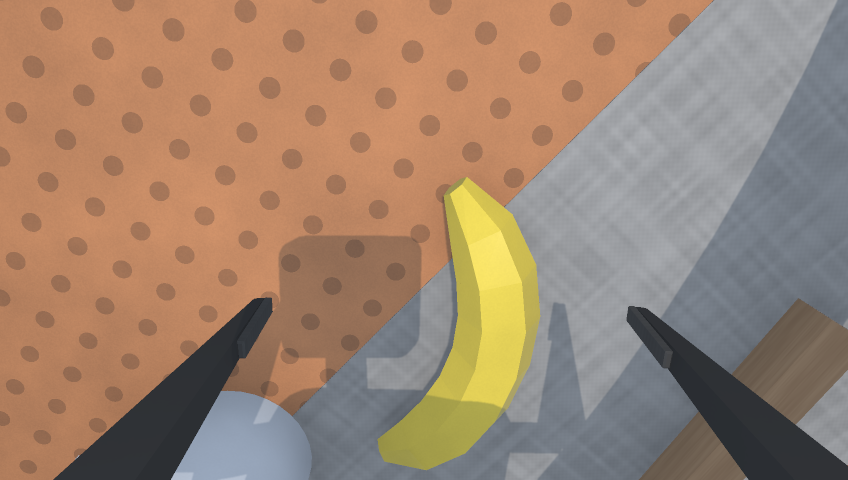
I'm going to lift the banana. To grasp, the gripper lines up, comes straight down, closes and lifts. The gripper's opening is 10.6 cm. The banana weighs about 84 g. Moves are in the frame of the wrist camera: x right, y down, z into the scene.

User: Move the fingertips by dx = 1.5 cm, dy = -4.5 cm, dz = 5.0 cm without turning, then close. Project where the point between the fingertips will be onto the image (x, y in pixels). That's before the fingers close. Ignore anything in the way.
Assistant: (484, 177)

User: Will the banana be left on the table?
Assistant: Yes.
